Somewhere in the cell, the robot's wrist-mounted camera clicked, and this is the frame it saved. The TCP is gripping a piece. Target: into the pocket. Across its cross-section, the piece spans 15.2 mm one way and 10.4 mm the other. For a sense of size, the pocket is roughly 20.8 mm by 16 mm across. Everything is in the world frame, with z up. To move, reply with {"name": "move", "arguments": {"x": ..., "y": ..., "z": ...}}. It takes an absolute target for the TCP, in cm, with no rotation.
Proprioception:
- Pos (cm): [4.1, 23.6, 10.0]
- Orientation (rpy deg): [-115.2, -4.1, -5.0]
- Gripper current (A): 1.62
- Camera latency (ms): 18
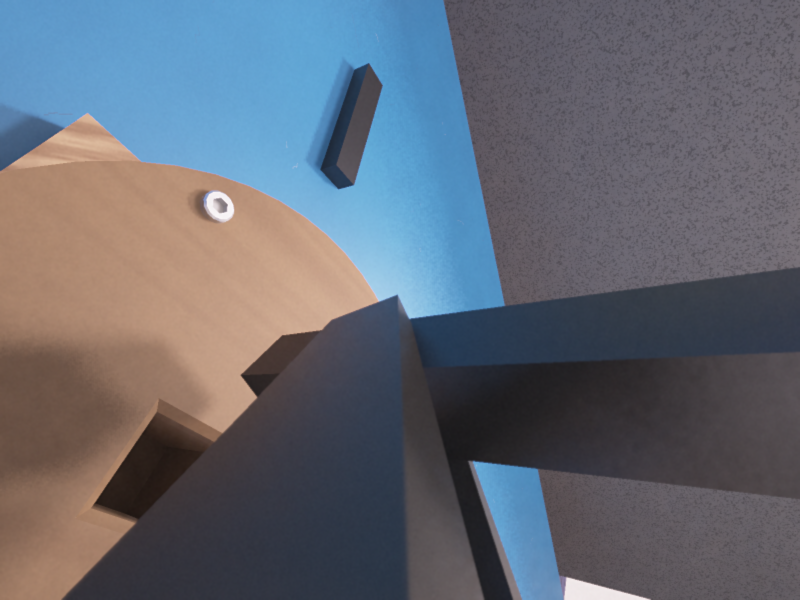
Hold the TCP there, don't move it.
{"name": "move", "arguments": {"x": 4.1, "y": 23.6, "z": 10.0}}
